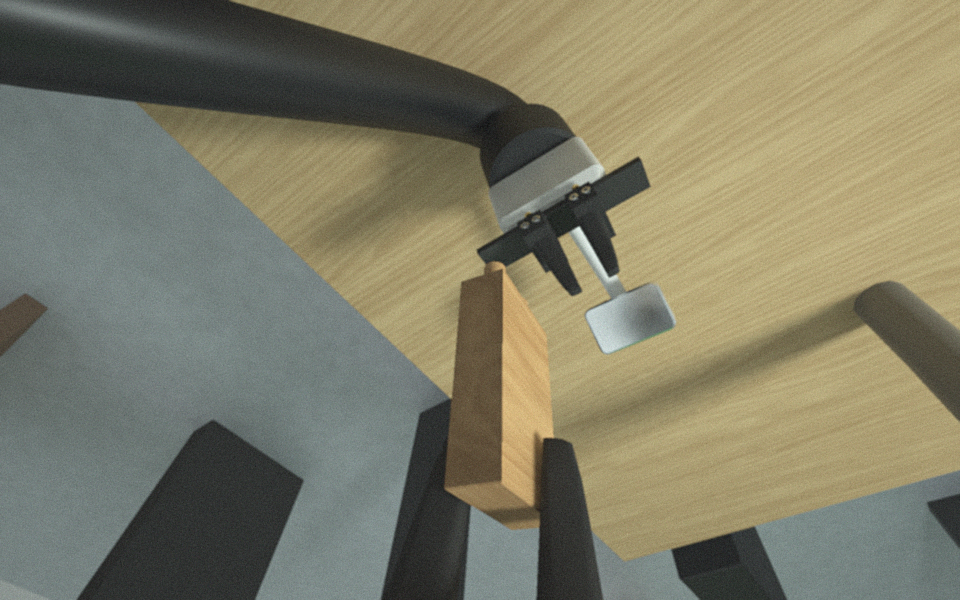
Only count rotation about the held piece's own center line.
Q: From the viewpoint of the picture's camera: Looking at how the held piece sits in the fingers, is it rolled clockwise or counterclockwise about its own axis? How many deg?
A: Counterclockwise, 21.9°

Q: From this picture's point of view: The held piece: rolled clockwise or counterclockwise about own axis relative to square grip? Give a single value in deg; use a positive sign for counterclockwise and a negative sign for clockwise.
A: 21.9

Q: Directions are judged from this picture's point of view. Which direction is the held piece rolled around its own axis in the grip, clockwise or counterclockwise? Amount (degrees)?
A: Counterclockwise, 21.9°

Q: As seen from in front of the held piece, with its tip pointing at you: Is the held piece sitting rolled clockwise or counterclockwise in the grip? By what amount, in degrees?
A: Clockwise, 21.9°
